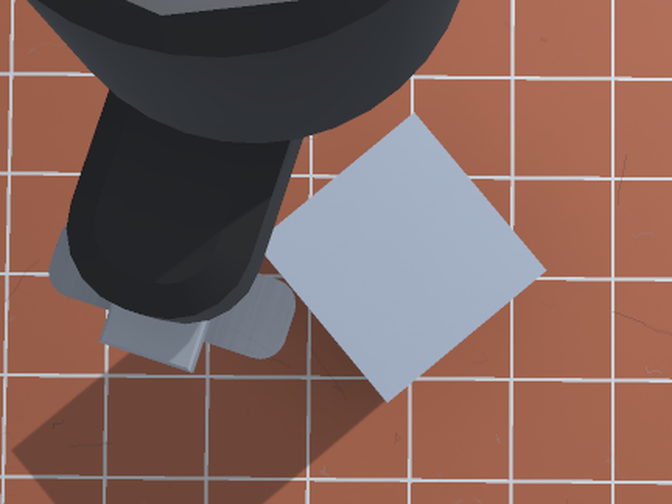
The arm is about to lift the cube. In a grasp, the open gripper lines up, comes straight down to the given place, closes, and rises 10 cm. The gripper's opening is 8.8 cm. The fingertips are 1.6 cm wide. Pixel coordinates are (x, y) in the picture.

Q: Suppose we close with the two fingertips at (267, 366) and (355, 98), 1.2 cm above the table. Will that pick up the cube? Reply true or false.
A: false
